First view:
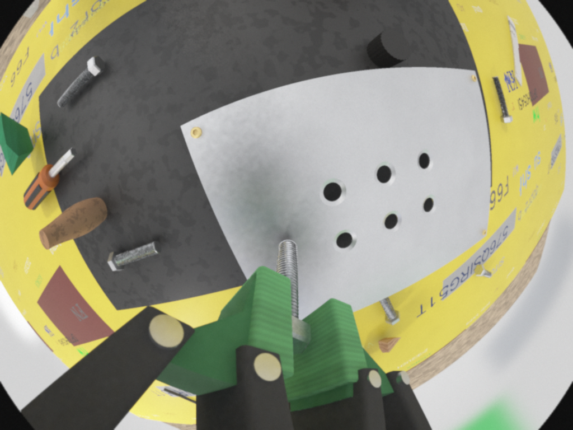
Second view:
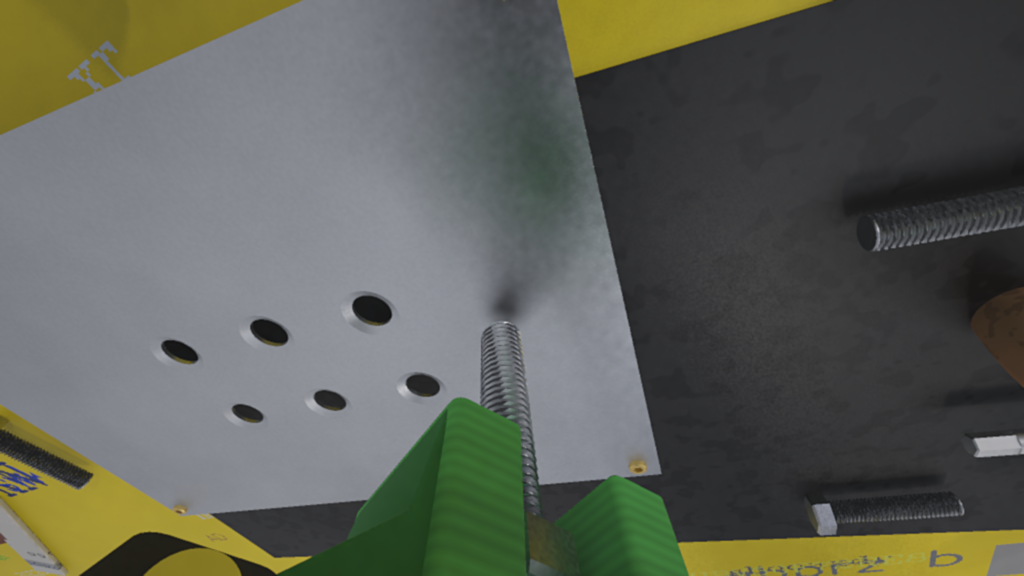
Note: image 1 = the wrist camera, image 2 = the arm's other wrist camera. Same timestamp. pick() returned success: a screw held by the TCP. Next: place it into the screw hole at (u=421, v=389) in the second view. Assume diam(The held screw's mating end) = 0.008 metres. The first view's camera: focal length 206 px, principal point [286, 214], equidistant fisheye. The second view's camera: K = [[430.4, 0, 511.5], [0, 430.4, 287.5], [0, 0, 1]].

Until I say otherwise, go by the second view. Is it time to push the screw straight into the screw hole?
Not yet. Swing the screw's tail end 6° left and 9° farther from the camera, pivoting on its leading end. Move the screw 0.014 m left and 0.026 m farther from the camera. Then guide it straight in.
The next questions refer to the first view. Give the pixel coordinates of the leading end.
[287, 247]
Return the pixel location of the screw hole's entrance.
[333, 192]
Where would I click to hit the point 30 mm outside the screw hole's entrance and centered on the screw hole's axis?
[365, 215]
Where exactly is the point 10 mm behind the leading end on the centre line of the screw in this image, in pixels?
[287, 261]
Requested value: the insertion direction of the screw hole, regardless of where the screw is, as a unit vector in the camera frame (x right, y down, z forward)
[-0.10, -0.32, 0.94]
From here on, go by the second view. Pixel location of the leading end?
[501, 336]
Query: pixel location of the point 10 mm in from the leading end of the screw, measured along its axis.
[503, 371]
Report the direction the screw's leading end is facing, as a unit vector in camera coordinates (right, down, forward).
[-0.05, -0.51, 0.86]
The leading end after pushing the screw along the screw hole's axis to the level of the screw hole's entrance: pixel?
[502, 324]
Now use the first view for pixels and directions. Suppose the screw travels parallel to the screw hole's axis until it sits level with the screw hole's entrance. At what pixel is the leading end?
[287, 243]
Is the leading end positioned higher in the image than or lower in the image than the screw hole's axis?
lower
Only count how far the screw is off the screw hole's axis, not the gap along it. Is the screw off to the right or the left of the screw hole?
It's off to the left.
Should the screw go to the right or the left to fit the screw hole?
It should go to the right.
